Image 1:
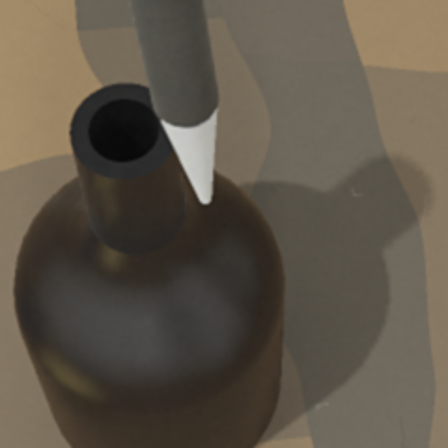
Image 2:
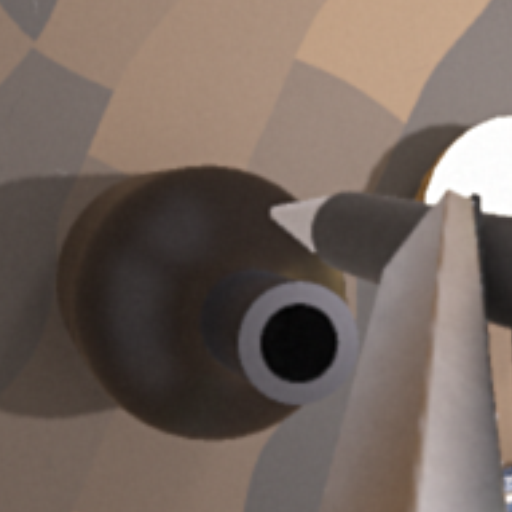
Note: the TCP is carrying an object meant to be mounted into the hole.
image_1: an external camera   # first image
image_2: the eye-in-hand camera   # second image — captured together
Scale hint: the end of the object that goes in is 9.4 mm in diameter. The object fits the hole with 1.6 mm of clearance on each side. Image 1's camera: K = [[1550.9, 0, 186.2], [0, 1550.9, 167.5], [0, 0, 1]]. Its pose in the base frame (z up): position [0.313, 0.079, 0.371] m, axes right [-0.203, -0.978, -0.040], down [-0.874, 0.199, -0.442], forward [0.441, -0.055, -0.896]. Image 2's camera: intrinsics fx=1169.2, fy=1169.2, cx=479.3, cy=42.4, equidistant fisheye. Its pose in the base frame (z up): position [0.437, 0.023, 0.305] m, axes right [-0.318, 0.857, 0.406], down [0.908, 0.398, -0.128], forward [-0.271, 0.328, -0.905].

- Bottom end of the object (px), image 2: (276, 212)
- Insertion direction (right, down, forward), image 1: [0.04, 0.44, 0.90]
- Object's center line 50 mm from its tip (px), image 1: (173, 37)
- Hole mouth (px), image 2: (299, 343)
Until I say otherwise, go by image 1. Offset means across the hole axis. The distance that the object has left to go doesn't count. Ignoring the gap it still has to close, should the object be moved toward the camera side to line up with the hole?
No
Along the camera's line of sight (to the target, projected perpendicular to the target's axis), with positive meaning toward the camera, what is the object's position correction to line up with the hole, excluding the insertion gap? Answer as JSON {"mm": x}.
{"mm": -16.2}
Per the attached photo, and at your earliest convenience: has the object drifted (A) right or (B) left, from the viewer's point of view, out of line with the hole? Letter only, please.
A
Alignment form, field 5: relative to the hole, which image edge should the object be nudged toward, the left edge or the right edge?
Left edge
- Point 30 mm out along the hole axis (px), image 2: (360, 369)
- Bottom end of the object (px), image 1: (205, 198)
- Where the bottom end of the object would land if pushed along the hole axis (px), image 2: (272, 212)
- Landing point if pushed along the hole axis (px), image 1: (206, 205)
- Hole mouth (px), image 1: (123, 130)
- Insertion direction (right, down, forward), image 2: [-0.41, 0.13, 0.91]
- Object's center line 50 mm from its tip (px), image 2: (401, 244)
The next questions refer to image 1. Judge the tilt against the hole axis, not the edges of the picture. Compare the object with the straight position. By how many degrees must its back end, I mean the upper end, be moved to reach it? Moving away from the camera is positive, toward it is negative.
-2°
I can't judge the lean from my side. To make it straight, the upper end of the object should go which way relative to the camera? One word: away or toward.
toward
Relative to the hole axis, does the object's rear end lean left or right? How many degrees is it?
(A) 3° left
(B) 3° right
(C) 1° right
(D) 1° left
A
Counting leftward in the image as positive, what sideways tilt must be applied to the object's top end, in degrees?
-3°
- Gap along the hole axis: 2.7 mm
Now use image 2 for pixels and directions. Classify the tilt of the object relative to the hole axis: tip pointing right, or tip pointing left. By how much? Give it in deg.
Left, 2°
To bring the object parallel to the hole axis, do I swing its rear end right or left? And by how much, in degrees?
Left, 2°
